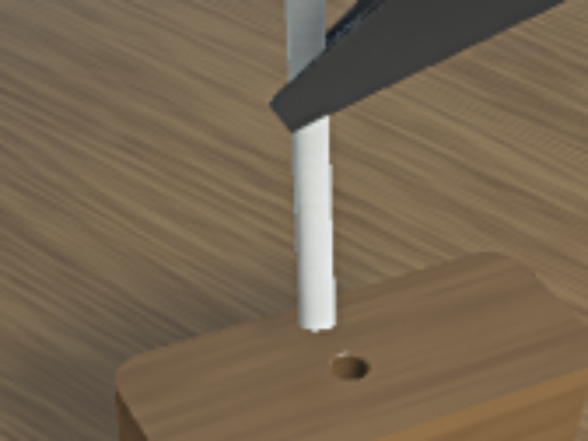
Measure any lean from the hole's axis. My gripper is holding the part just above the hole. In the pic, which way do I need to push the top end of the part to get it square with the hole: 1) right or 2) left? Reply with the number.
1
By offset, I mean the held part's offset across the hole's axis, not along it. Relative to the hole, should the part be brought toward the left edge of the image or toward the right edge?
It should be brought toward the right edge.
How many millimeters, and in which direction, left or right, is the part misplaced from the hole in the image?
7 mm, left
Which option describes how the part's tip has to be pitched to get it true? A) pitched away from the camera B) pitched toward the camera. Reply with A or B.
A
